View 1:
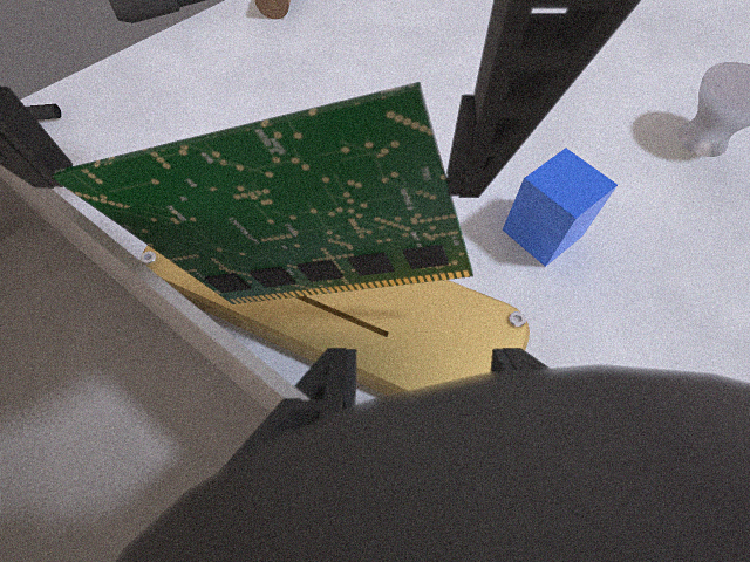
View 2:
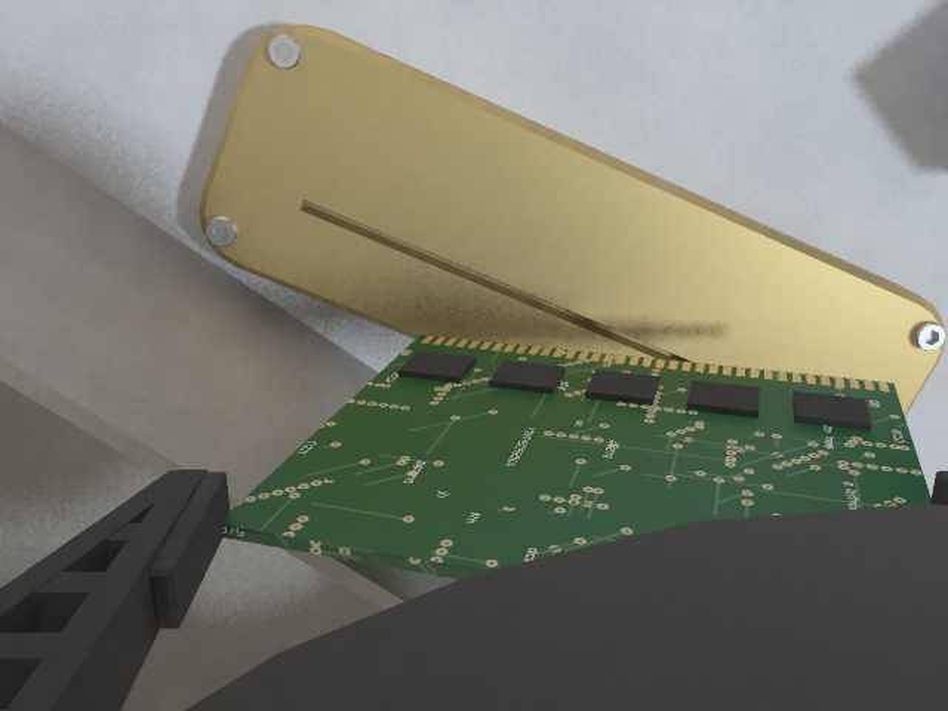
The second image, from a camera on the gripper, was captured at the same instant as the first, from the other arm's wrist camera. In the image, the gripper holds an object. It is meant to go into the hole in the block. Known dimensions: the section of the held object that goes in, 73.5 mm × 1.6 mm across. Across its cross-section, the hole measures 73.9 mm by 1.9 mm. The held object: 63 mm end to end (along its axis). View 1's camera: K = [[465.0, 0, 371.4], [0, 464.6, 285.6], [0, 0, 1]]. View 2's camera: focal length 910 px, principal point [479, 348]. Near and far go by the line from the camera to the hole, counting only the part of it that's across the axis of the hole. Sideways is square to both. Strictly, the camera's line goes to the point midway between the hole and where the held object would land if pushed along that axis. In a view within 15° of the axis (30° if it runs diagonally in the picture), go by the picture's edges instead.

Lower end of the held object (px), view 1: [343, 289]
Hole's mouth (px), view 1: [284, 290]
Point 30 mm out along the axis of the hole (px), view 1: [266, 237]
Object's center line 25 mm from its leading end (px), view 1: [306, 245]
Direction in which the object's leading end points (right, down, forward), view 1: [0.31, 0.43, 0.85]
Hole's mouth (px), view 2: [505, 289]
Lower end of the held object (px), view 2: [640, 361]
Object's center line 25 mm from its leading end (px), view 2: [616, 426]
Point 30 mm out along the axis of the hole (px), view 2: [515, 343]
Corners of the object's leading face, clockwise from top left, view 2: [429, 335], [882, 381], [880, 391], [429, 344]
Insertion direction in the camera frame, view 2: [-0.02, -0.31, 0.95]
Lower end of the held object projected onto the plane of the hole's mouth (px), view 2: [623, 331]
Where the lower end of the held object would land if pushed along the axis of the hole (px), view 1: [346, 313]

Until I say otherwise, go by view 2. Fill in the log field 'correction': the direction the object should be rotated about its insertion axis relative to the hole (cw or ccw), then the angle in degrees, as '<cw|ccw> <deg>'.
cw 23

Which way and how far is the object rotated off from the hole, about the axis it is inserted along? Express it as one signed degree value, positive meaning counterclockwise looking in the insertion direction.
+23°

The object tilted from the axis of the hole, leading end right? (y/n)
Yes

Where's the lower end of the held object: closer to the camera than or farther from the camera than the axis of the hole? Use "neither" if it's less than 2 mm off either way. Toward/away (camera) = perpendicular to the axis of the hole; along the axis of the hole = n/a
Farther

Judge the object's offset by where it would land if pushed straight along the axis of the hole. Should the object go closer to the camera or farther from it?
Closer
